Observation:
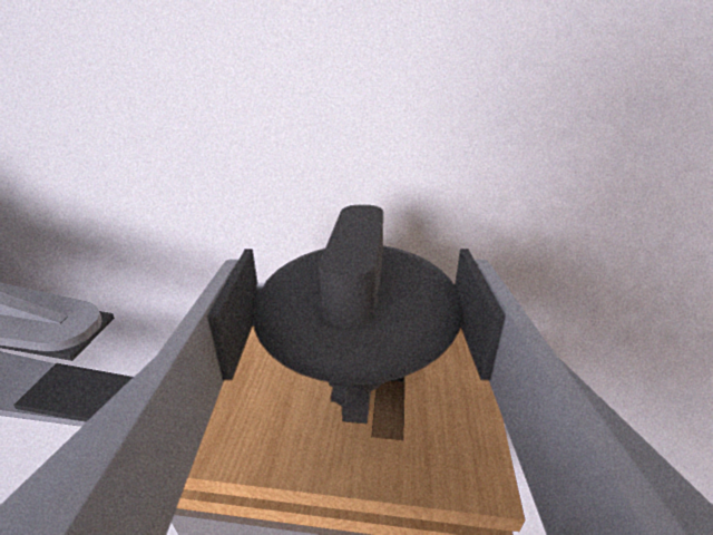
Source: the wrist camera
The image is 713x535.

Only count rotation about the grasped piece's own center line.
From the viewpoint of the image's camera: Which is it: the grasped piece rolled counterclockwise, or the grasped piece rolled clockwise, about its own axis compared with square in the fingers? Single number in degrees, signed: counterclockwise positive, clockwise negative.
-7
